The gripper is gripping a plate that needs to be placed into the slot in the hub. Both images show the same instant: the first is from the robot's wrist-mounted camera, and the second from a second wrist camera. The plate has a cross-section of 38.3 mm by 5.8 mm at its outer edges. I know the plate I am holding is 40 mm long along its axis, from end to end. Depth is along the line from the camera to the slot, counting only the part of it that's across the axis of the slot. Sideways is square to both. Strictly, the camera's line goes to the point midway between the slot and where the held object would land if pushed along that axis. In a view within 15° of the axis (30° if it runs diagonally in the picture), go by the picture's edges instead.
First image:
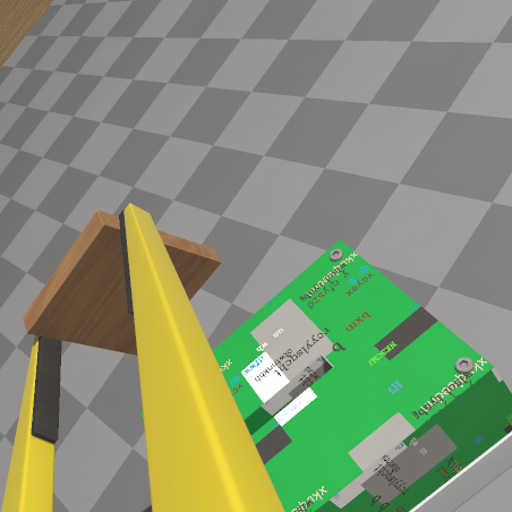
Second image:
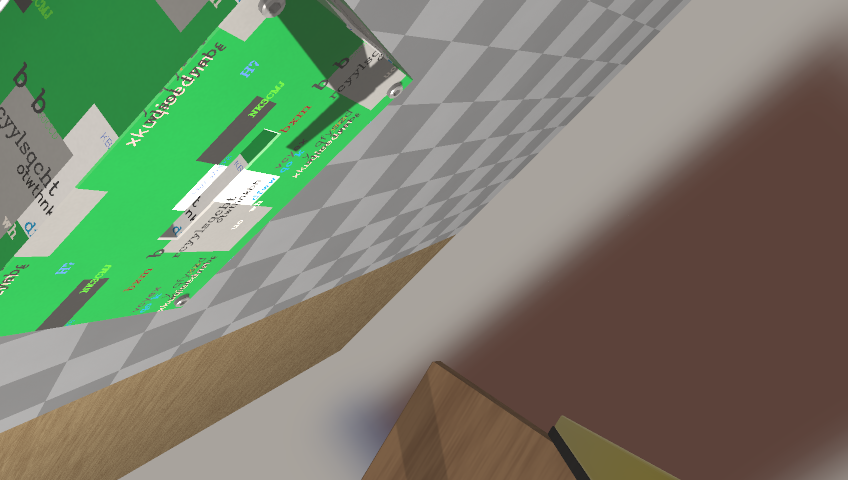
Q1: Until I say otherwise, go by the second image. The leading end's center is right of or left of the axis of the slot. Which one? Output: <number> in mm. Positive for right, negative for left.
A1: -2.7

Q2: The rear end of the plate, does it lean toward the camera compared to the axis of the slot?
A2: yes

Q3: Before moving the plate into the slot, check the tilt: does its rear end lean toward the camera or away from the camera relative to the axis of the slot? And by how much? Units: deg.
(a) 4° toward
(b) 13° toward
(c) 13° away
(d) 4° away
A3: b

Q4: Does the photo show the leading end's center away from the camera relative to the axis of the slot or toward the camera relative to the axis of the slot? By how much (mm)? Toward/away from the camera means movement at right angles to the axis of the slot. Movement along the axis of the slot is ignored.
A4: 5.1 mm toward

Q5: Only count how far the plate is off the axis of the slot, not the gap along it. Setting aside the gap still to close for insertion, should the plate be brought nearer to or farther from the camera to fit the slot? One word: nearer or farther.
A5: farther

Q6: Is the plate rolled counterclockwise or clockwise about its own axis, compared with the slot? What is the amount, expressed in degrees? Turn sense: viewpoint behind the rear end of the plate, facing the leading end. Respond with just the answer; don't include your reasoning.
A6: 8° clockwise

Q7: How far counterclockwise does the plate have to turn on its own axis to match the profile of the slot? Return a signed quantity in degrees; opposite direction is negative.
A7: 8
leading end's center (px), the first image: (177, 304)
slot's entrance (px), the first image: (283, 396)
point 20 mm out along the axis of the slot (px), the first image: (256, 372)
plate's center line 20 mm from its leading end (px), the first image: (121, 290)
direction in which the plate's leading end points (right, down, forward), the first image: [0.81, 0.24, 0.54]
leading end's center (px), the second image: (389, 436)
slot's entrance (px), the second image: (218, 187)
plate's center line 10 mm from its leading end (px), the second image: (427, 465)
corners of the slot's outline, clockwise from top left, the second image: (264, 130), (279, 134), (177, 238), (159, 238)
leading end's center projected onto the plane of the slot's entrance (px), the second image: (203, 185)
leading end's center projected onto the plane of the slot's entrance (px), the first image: (292, 407)
